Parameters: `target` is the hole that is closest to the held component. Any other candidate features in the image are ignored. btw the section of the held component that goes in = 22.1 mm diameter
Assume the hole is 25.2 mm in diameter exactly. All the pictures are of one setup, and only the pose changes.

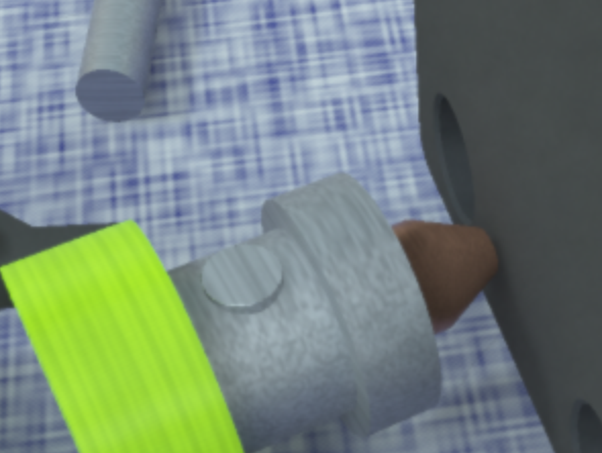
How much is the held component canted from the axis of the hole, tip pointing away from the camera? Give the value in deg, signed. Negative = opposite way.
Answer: 7.2
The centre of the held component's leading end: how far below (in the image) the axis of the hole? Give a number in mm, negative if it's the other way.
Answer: 18.6
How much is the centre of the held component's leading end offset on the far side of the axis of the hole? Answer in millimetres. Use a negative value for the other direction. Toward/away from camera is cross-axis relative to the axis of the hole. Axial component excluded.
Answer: -19.8
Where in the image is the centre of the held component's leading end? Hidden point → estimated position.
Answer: (486, 250)
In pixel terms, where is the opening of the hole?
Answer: (453, 160)
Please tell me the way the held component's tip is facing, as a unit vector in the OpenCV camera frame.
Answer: [0.89, -0.39, 0.25]

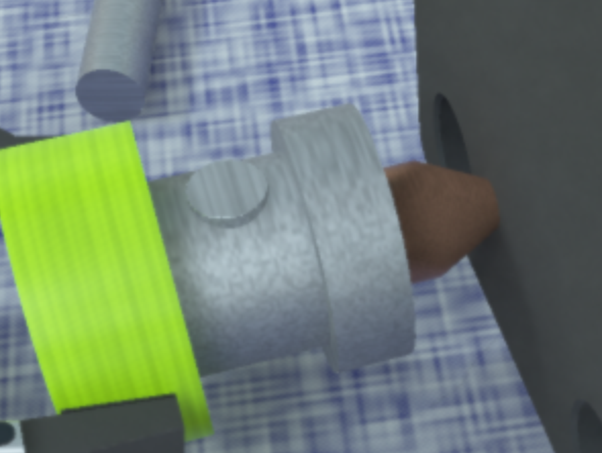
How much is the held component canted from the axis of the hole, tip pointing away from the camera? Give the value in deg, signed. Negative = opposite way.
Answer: 0.3
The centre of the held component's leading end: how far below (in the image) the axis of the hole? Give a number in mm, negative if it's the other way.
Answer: 9.8
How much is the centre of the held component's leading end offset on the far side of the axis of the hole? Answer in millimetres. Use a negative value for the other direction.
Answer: -24.2
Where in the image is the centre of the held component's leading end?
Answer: (491, 203)
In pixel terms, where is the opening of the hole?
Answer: (453, 160)
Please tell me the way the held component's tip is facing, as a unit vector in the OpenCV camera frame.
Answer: [0.95, -0.26, 0.16]

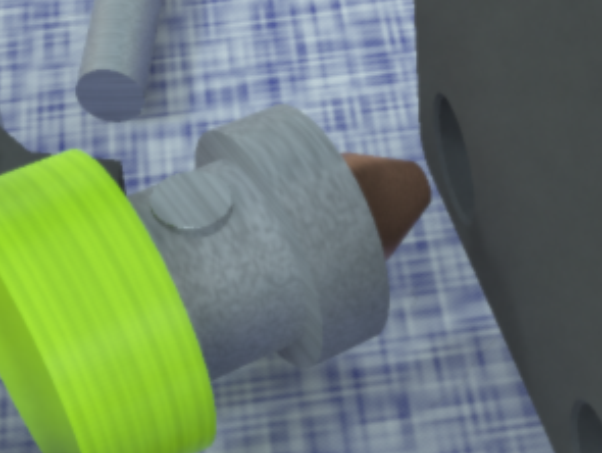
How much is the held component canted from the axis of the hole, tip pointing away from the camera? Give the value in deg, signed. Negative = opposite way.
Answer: 15.7
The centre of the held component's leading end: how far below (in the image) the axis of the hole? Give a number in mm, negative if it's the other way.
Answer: 2.9
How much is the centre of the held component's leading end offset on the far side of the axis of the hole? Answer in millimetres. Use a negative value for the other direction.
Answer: -10.1
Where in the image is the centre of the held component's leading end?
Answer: (418, 183)
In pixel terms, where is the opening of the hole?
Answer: (453, 160)
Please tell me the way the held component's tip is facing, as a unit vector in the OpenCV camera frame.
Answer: [0.82, -0.43, 0.38]

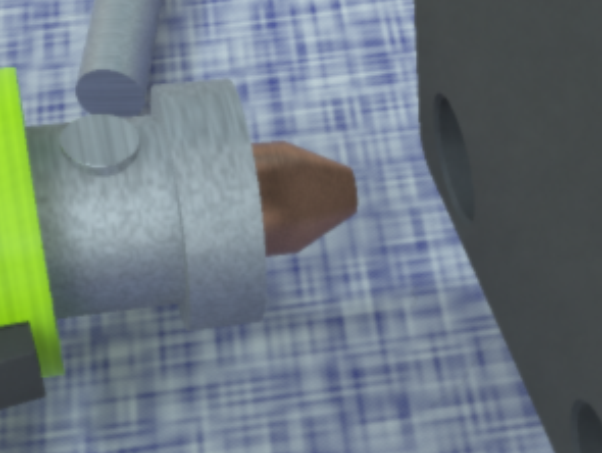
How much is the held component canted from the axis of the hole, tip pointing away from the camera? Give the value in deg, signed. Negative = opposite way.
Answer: 4.4
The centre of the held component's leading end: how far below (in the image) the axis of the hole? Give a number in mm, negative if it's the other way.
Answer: 1.1
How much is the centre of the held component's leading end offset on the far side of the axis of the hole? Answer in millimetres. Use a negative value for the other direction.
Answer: -1.8
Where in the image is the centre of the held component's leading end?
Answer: (351, 190)
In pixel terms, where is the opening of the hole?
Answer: (453, 160)
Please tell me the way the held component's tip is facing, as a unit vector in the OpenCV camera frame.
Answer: [0.96, -0.15, 0.25]

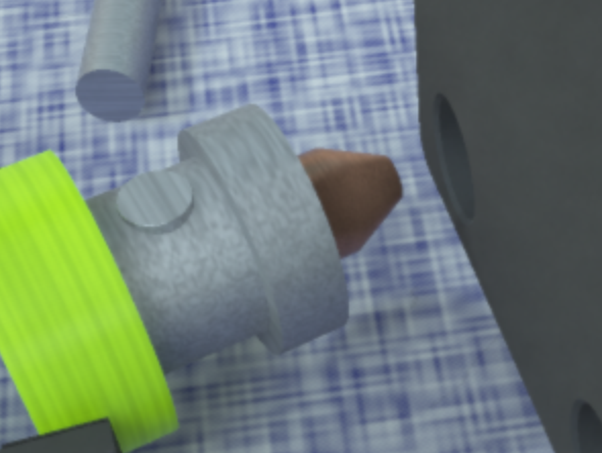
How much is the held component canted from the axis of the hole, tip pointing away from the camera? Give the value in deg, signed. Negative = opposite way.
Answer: 8.2
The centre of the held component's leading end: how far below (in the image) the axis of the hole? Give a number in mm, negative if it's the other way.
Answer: 0.4
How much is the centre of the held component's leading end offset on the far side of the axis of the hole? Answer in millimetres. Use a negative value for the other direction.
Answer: 0.3
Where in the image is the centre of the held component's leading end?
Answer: (392, 177)
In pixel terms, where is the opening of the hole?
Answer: (453, 160)
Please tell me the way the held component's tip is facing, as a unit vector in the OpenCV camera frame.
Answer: [0.87, -0.42, 0.25]

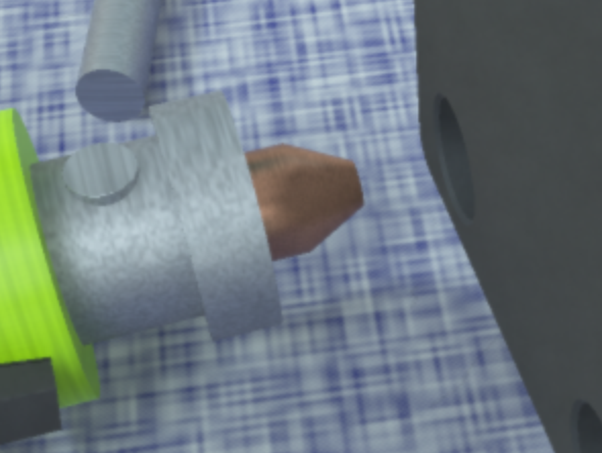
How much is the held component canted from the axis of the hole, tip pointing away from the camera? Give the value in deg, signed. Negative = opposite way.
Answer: 0.0
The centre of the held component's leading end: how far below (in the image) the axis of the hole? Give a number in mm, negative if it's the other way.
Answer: 0.0
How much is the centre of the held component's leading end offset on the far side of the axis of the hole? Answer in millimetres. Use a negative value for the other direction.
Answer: 0.0
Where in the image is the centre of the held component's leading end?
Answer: (357, 183)
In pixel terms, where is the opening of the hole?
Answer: (453, 160)
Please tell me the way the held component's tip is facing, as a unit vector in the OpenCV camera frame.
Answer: [0.95, -0.26, 0.15]

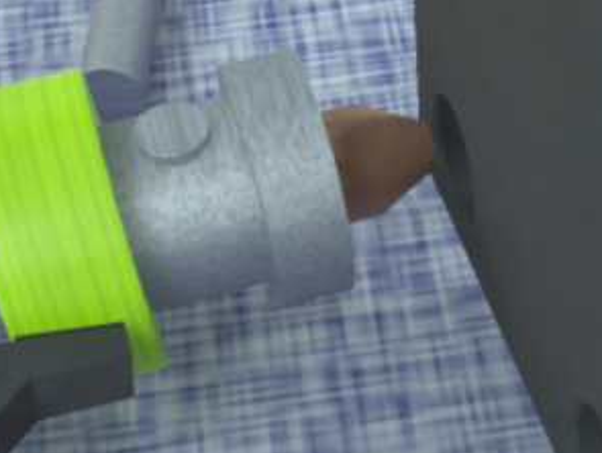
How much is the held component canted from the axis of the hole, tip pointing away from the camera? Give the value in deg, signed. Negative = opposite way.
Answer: -0.1
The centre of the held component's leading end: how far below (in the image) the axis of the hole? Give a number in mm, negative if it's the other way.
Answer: -4.1
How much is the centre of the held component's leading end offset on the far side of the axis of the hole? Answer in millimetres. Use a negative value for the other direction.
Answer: -8.3
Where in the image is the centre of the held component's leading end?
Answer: (428, 144)
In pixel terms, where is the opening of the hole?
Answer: (453, 160)
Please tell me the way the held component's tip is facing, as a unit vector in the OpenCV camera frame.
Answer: [0.95, -0.27, 0.15]
